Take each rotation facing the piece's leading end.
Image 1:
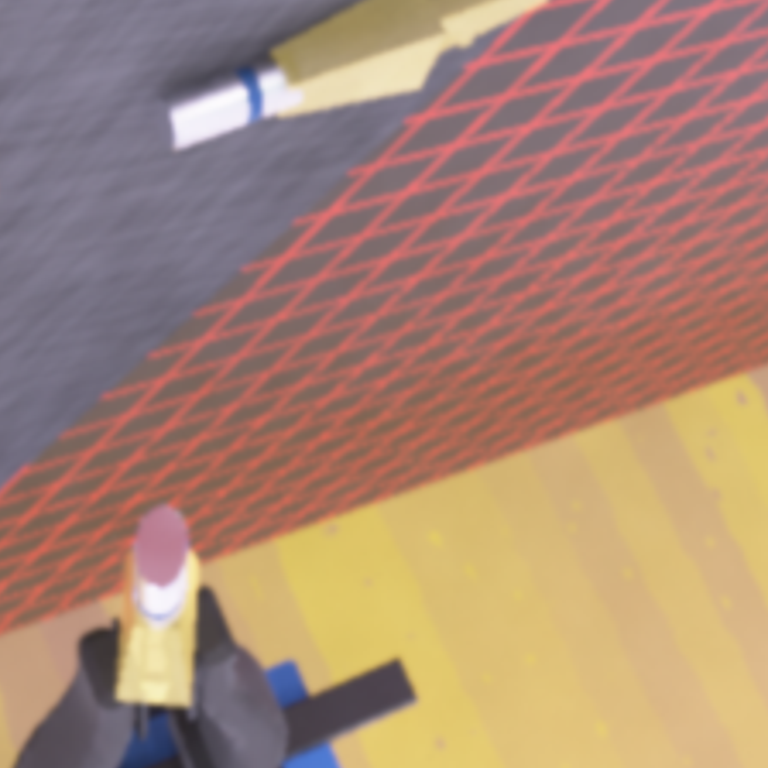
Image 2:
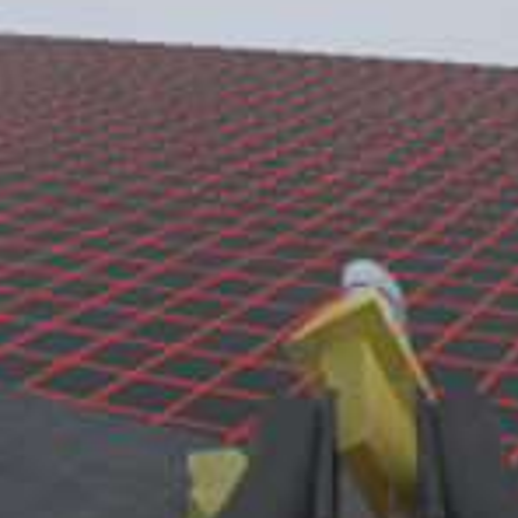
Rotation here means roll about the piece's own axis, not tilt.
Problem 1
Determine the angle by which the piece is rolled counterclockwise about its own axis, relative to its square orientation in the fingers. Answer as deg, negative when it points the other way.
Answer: -27
